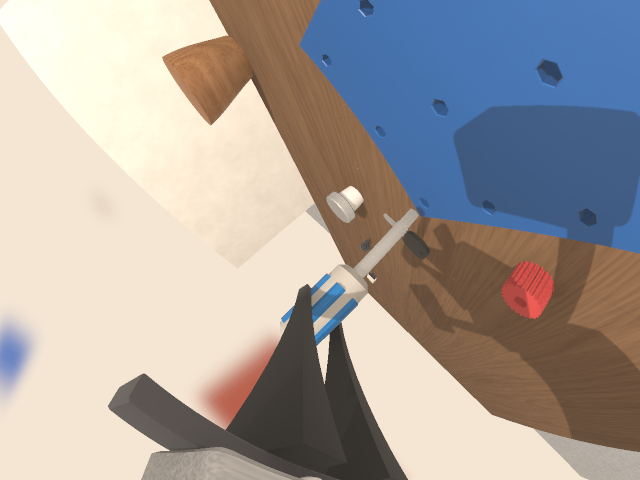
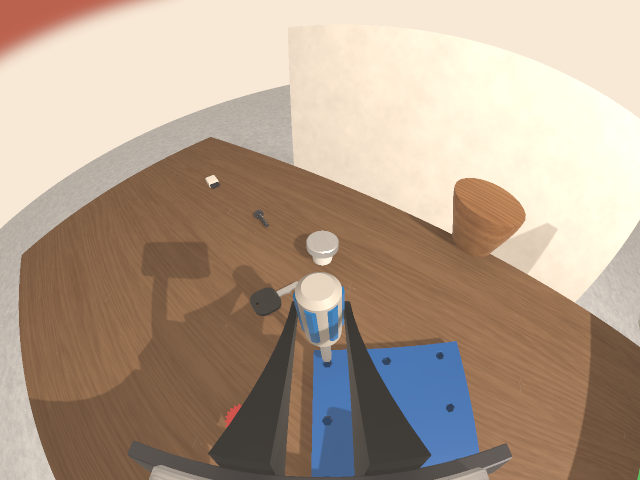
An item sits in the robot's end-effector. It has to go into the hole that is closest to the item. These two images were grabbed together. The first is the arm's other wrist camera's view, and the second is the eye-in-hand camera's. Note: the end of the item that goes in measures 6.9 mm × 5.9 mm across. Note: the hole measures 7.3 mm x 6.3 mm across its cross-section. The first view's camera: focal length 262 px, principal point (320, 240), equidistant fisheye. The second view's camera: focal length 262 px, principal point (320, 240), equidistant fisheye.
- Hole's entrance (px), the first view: (424, 203)
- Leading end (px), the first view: (414, 212)
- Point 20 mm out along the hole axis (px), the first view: (400, 226)
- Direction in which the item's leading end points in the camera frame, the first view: [0.71, -0.70, 0.12]
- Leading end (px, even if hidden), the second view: (326, 358)
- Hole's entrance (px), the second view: (327, 362)
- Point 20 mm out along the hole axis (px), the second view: (327, 353)
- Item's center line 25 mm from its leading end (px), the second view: (325, 345)
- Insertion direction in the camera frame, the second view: [0.00, 0.72, 0.69]
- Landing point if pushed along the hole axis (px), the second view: (326, 362)
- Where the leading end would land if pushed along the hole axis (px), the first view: (423, 203)
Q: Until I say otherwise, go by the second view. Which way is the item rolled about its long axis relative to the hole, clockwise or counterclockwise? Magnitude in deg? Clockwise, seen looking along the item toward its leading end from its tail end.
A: Unclear from this view: probably between 15° clockwise and 14° counterclockwise. I'd look again from closer, or from another side.
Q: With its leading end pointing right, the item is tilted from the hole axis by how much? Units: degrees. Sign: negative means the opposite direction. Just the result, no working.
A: 4
